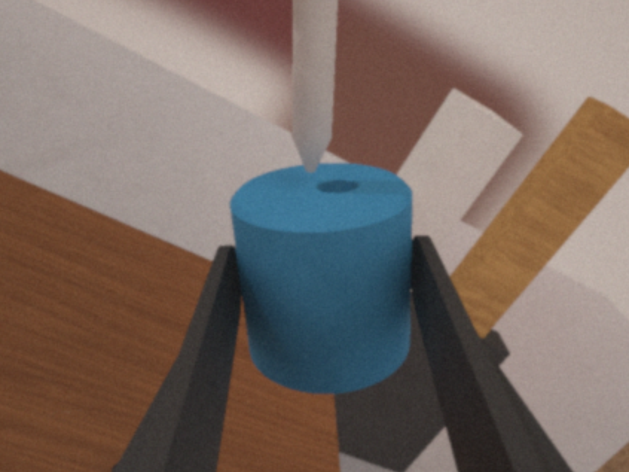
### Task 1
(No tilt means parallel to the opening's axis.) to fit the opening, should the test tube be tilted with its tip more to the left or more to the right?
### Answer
right
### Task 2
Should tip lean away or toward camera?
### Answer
toward
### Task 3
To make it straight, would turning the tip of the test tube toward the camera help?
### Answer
Yes
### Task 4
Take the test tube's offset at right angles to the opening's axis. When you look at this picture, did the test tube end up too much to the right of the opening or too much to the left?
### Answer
left
